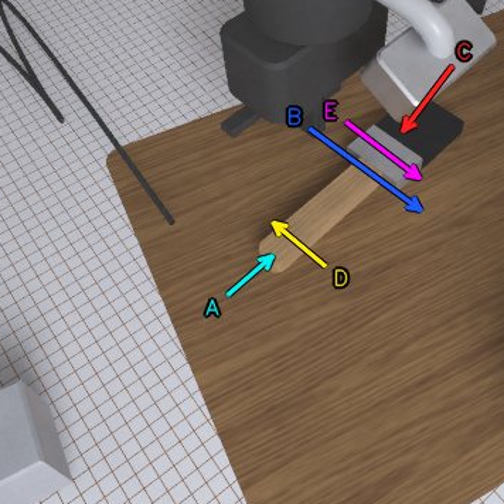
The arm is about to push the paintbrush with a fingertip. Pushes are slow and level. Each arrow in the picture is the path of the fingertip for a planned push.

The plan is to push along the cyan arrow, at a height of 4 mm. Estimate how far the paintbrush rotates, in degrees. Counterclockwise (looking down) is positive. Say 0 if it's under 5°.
0
